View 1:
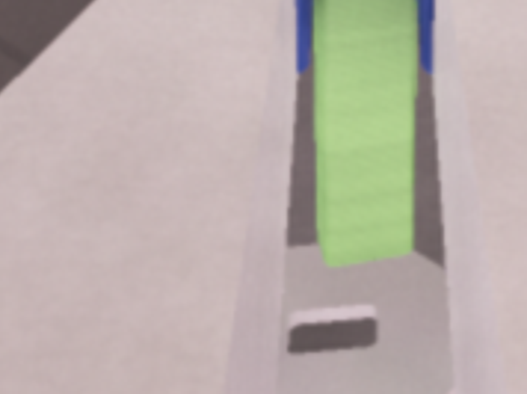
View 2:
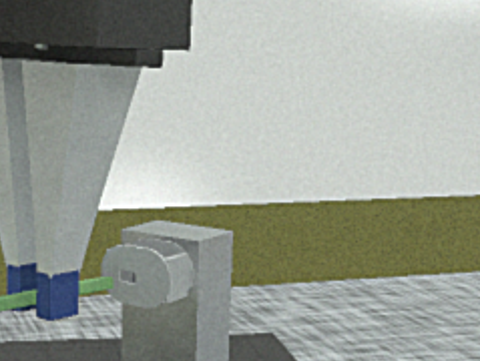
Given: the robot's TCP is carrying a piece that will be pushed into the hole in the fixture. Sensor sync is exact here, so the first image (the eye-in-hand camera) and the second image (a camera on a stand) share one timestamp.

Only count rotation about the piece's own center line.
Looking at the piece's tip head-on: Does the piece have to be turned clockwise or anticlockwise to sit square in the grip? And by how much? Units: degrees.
anticlockwise, 13°

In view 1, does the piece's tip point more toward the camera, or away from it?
away

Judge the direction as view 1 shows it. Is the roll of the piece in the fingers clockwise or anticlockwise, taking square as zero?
anticlockwise
